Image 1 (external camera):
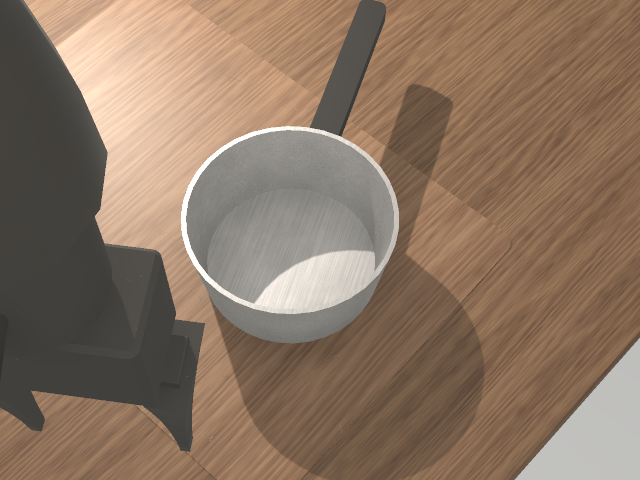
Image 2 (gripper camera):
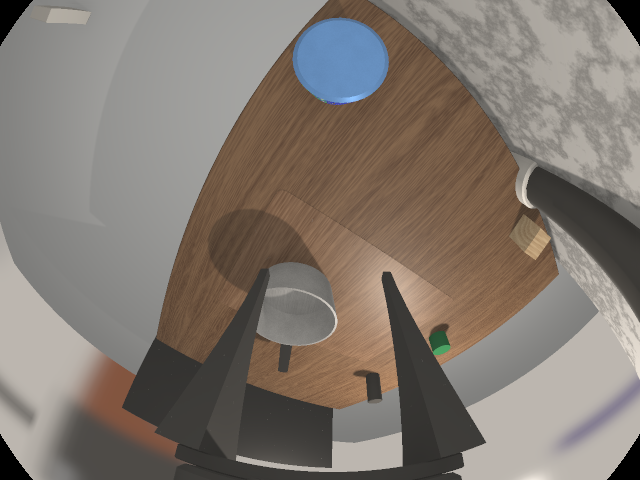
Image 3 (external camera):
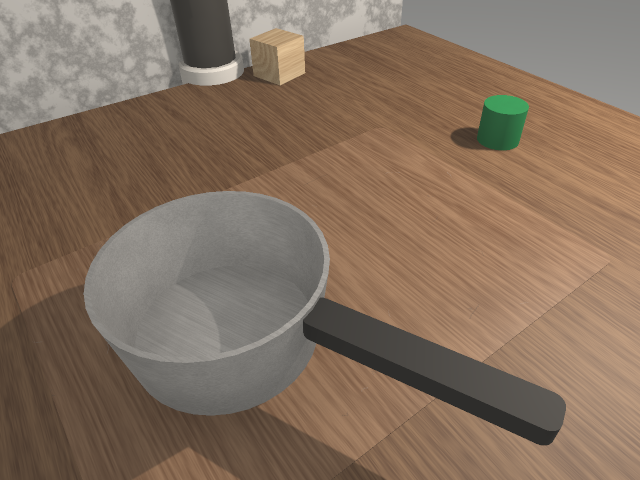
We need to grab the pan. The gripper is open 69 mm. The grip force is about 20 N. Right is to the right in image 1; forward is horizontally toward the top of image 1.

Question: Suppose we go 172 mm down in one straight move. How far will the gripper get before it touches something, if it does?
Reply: All the way
